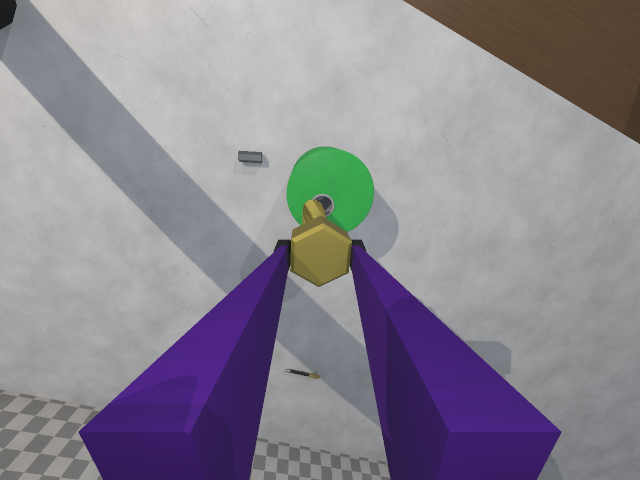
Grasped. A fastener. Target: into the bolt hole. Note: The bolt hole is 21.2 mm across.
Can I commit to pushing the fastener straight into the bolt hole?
Not yet. Tilt the fastener's back end 3 degrees toward the bottom of the picture, pivoting on its tip. Move the fastener 9.9 mm to the right. Then push it straight in.
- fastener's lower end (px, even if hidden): (312, 209)
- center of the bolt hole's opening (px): (322, 206)
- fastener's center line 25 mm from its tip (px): (313, 214)
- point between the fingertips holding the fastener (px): (320, 249)
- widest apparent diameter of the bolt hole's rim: 21 px
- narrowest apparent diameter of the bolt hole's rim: 20 px
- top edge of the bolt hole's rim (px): (322, 195)
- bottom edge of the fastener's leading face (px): (312, 218)
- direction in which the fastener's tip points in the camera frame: [-0.06, -0.32, 0.95]
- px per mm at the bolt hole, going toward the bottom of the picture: 1.0
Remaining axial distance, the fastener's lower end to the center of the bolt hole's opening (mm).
Hard to tell when looking along the axis: about 0 to 25 mm. A side view would settle it.
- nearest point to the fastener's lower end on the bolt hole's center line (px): (322, 208)
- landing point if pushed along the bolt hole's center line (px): (312, 206)
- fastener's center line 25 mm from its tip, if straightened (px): (313, 216)
